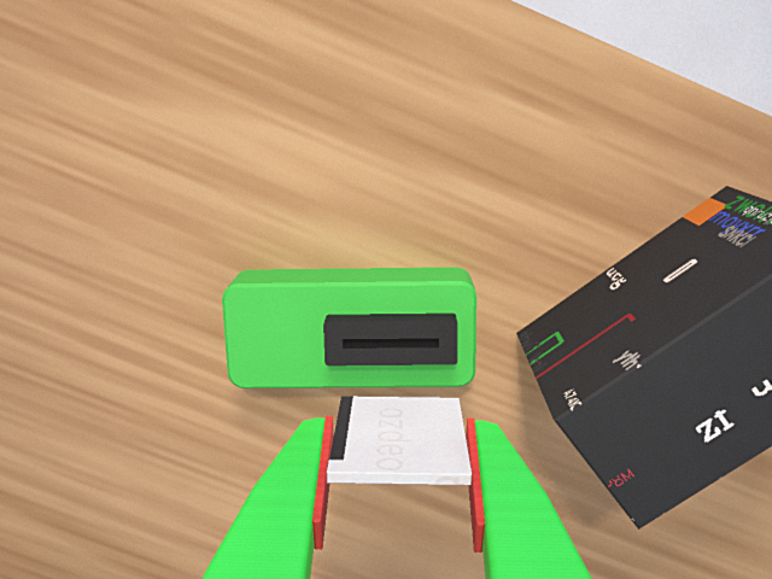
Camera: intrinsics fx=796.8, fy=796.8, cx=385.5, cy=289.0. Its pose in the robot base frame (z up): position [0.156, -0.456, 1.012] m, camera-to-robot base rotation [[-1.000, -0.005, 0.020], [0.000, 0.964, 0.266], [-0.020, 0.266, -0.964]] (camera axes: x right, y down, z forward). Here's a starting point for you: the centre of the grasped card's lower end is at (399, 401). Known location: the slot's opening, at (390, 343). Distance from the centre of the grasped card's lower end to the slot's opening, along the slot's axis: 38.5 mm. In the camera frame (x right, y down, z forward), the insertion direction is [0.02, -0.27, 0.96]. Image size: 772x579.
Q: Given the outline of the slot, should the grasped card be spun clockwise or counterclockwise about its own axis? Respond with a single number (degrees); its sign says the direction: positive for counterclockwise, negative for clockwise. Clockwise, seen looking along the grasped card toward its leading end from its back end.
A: 1
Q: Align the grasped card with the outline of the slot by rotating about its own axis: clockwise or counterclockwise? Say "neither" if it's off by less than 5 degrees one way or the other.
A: neither
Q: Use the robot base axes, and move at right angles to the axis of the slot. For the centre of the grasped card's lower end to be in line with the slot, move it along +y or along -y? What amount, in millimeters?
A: 0.9 mm +y
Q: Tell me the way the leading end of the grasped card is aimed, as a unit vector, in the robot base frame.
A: [0.00, 0.00, -1.00]
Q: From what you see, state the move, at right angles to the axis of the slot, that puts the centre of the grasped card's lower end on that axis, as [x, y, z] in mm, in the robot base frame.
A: [2.4, 0.9, 0.0]
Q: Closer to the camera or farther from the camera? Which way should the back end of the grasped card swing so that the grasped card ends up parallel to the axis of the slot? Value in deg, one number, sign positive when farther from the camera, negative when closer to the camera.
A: 0
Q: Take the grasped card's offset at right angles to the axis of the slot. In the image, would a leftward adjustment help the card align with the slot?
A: Yes
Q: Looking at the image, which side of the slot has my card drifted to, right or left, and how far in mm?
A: Right, 2.4 mm
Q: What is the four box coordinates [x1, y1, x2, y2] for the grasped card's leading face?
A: [341, 395, 458, 407]
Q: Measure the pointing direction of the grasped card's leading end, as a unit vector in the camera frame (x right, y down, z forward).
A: [0.02, -0.27, 0.96]
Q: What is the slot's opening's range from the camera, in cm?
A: 20.1 cm
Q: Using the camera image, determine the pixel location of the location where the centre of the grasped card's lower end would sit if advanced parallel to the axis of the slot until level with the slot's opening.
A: (400, 340)
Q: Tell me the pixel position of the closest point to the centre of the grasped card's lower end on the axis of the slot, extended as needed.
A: (387, 405)
